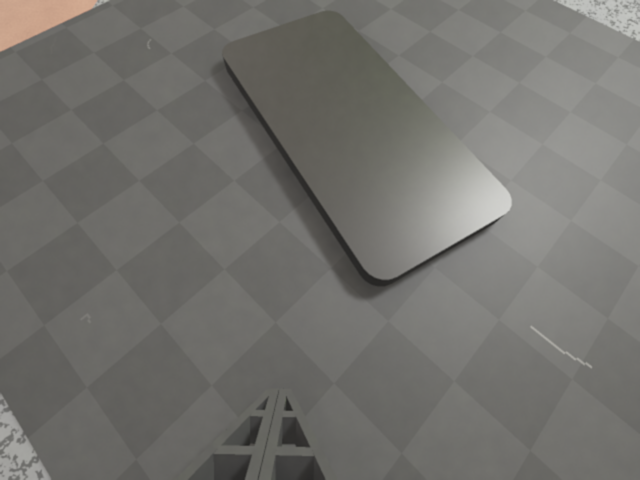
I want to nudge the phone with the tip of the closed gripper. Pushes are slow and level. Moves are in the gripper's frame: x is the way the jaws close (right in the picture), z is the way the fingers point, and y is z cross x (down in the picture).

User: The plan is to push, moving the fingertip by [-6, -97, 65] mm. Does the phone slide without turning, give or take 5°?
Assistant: No.

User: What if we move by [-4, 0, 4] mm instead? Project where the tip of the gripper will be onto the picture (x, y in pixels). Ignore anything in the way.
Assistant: [269, 388]
